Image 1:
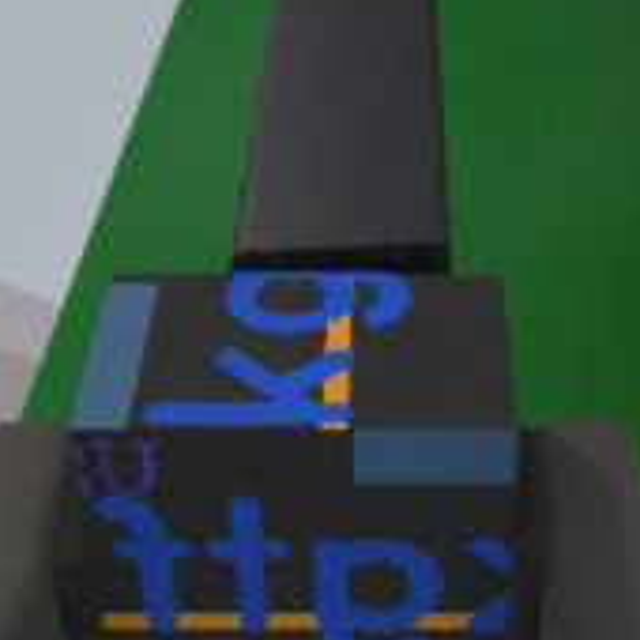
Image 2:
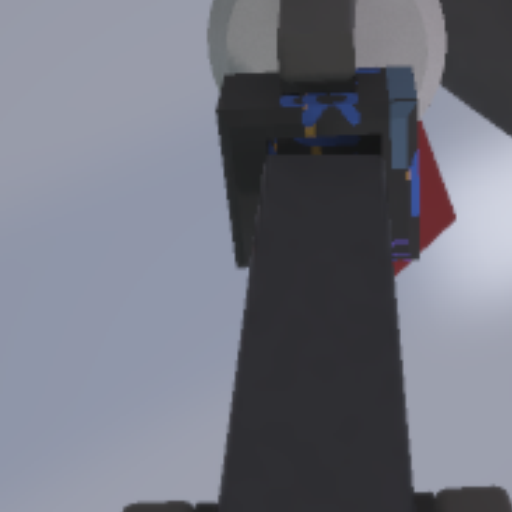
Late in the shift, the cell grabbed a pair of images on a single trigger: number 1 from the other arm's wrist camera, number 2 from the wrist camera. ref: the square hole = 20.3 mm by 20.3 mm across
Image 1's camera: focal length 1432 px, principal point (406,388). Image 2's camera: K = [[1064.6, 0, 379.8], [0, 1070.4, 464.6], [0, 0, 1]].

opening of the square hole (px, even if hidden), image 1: (320,421)
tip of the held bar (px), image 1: (347,337)
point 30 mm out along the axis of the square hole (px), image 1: (332,236)
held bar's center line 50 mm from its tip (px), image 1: (358,92)
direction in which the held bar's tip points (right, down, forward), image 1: [0.01, 0.62, -0.79]
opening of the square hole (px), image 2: (327,191)
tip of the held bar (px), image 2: (325,211)
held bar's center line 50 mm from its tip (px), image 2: (321,373)
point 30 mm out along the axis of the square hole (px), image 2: (326,270)
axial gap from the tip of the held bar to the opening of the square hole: 12.6 mm
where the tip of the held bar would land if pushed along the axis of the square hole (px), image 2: (325,180)
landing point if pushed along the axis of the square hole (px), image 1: (343,423)
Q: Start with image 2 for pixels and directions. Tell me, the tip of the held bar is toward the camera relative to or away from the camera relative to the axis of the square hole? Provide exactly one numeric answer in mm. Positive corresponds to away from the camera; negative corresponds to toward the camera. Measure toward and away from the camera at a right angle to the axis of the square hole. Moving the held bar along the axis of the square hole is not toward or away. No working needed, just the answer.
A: -2.0
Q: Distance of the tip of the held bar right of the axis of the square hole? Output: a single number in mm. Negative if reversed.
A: -0.4
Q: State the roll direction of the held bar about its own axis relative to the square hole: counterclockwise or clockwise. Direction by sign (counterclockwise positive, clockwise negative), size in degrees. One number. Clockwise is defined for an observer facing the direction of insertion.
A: -3
